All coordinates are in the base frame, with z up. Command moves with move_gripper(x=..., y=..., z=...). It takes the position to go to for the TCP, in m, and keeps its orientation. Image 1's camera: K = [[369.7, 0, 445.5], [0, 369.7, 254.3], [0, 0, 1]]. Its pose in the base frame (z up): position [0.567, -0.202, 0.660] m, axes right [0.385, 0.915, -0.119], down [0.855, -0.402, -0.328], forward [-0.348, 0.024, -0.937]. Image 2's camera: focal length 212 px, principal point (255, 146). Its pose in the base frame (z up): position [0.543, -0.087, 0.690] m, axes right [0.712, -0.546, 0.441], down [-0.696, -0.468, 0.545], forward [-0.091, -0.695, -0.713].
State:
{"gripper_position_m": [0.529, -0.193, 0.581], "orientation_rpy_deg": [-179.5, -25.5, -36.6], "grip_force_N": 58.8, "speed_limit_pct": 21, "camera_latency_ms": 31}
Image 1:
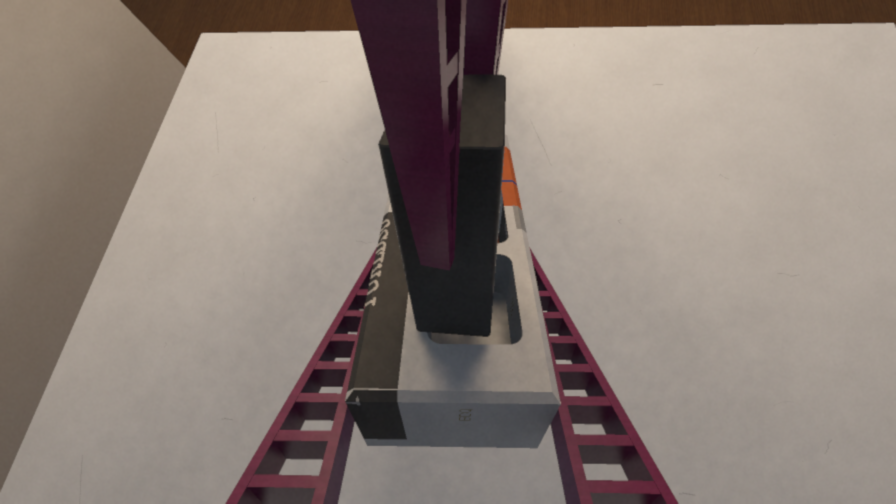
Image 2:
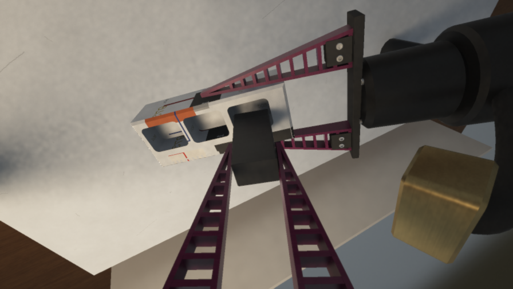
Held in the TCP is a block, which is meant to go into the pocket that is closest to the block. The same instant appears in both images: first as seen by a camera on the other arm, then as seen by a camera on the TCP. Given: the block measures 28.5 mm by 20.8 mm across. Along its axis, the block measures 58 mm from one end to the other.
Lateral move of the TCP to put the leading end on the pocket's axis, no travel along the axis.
move_gripper(x=0.530, y=-0.189, z=0.580)
